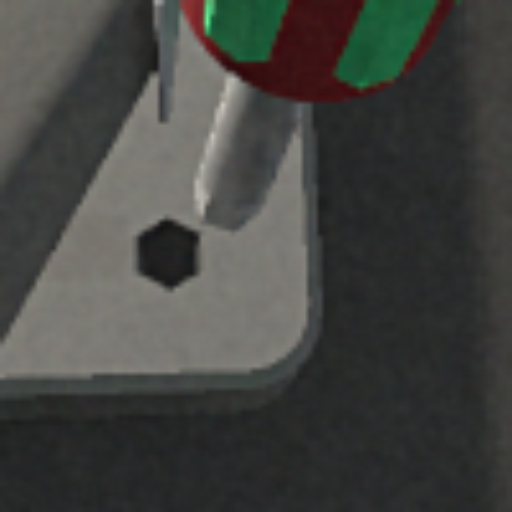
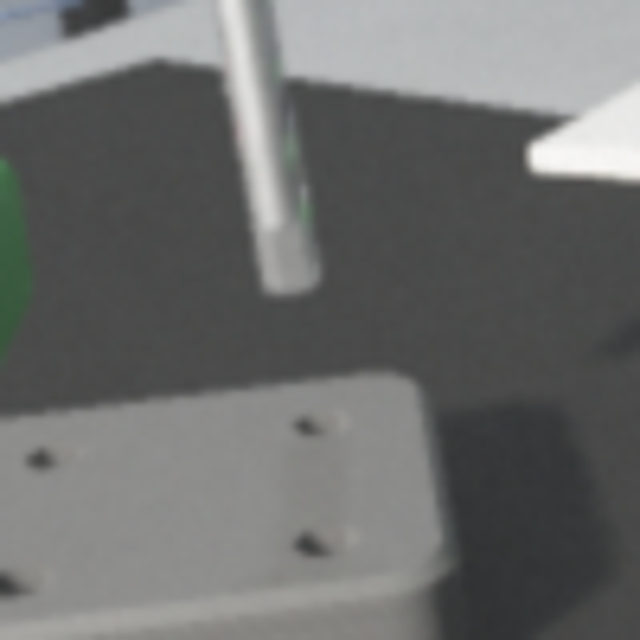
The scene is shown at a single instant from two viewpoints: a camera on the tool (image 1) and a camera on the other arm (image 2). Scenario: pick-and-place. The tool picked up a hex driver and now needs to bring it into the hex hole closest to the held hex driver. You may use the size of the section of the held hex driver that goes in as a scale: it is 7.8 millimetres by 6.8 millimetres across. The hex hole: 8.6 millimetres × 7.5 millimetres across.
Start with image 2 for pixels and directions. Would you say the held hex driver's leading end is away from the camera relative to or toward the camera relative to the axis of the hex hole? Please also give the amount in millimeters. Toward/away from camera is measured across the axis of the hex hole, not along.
away, 5 mm

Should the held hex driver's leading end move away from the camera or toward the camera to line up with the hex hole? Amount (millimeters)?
toward, 5 mm

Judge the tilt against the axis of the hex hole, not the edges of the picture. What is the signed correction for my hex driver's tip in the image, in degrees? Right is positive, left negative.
-2°

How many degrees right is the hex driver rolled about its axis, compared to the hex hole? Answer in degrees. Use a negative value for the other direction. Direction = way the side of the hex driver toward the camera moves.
9

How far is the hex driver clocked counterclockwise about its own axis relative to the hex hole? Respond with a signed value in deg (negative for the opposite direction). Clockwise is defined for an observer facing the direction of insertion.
9

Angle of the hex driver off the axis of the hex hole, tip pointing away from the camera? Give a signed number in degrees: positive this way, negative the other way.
-1

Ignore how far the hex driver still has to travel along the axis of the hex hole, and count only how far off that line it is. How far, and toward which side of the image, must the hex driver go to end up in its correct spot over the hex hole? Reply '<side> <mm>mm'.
right 1mm
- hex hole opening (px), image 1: (169, 253)
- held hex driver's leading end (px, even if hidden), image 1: (226, 200)
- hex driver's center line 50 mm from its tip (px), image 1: (286, 42)
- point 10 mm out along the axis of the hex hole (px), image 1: (175, 233)
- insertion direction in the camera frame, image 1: [-0.14, 0.35, 0.93]
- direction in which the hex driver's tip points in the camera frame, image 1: [-0.16, 0.39, 0.91]
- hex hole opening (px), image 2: (322, 423)
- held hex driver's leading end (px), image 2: (294, 286)
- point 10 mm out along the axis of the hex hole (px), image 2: (313, 356)
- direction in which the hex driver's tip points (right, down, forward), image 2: [0.13, 0.94, 0.32]
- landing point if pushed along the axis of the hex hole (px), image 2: (310, 410)
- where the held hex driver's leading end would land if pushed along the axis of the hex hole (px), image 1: (212, 239)

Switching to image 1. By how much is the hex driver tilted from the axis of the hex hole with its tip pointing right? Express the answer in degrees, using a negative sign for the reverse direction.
-1

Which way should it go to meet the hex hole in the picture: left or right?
Left

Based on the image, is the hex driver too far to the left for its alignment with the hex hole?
No

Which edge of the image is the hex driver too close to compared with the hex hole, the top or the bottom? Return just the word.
top
